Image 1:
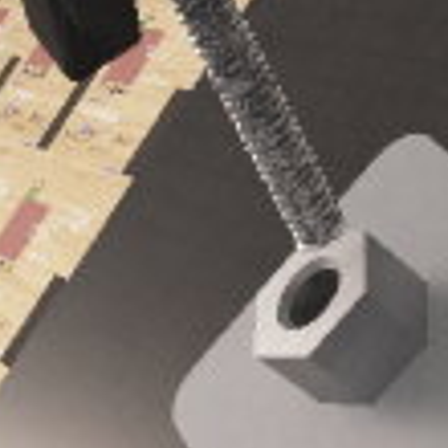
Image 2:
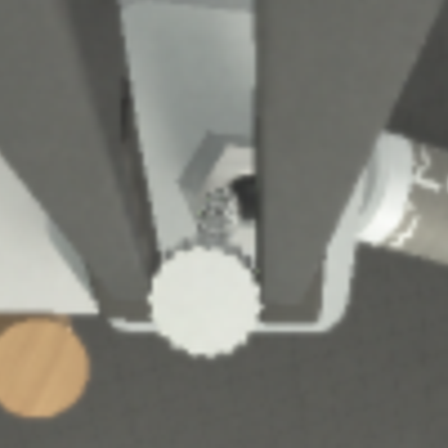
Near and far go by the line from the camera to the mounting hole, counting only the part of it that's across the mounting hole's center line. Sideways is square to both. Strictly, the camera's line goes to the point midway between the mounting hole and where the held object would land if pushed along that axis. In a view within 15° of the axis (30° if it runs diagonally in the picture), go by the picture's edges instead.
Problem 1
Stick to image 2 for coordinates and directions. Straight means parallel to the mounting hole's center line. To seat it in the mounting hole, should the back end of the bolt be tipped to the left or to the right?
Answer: right

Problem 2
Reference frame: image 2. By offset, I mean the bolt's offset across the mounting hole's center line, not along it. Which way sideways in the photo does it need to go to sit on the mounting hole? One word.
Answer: right

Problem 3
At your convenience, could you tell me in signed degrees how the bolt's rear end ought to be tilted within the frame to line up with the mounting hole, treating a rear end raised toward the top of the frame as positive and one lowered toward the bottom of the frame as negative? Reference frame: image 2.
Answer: +1.6°

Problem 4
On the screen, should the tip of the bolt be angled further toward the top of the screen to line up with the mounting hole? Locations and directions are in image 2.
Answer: No

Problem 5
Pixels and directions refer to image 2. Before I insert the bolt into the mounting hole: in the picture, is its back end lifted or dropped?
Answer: Dropped
